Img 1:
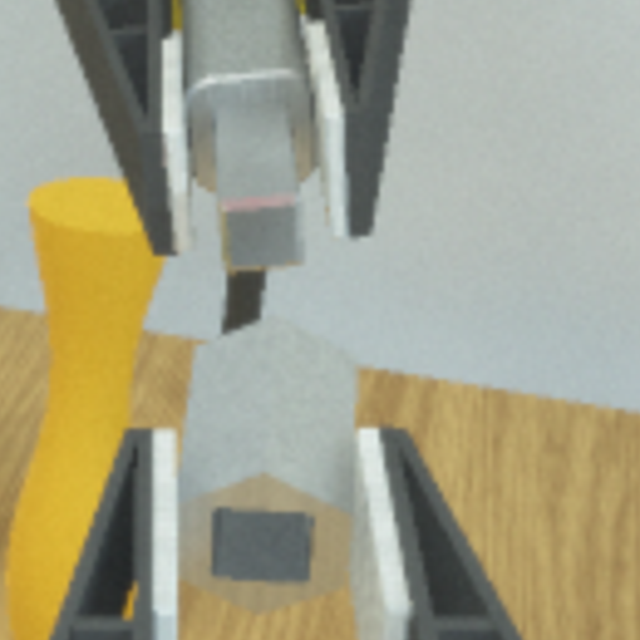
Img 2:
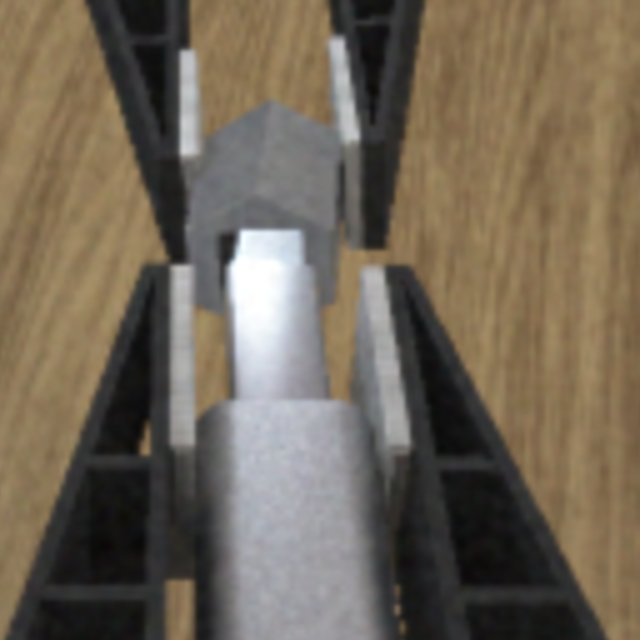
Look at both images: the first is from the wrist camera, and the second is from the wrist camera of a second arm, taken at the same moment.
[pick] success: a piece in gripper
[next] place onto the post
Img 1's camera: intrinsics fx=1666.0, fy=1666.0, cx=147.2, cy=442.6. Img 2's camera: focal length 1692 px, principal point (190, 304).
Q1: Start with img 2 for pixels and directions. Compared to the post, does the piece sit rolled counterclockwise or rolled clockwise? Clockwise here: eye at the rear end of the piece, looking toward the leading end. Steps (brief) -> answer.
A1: Across its leading end, its midline runs from (188, 269) to (335, 266)
Matched to the post, that would run from (188, 262) to (335, 273)
So it's rolled about 6° clockwise
=> clockwise

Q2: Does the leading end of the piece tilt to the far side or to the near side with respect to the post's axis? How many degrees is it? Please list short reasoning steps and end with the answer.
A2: Leading end at (261, 267)
20 mm back along its center line: (272, 187)
If it were straight, that would be at (255, 175)
The difference has a component of 12.3 px to the far side
At about 6.69 px/mm, that's 12.3 / 6.69 = 1.8 mm
Its rear end leans asin(1.8 / 20) = 5° that way, so its leading end points to the near side
=> near side, 5°

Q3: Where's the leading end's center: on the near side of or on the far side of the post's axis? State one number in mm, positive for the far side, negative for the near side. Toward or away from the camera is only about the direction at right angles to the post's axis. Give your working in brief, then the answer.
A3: Img 2: leading end at (261, 267), post at (269, 295)
Img 1: leading end at (274, 384), post at (262, 237)
Let g be the gap along the axis, d the offset away from img 2's camera, and s the offset to the right in img 2
s ≈ -0.6 mm
In img 2 it looks 3.3 mm out along the axis: 0.6 g - 0.8 d = 3.3
In img 1 it looks 16.0 mm out along the axis: 0.5 g + 0.86 d - 0.1 s = 16.0
Solving: g = 17.0 mm, d = 8.6 mm
=> 8.6
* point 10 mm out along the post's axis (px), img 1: (267, 282)
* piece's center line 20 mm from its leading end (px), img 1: (264, 512)
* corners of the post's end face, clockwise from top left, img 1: (224, 210), (295, 203), (299, 264), (230, 270)
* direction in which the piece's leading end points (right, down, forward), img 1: [0.11, -0.66, 0.74]
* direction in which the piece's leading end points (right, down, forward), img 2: [-0.11, 0.53, -0.84]
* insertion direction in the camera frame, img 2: [0.00, 0.60, -0.80]
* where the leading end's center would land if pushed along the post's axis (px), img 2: (267, 359)
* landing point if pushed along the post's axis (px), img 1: (265, 302)

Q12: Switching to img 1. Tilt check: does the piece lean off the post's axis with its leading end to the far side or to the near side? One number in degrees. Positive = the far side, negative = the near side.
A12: -5
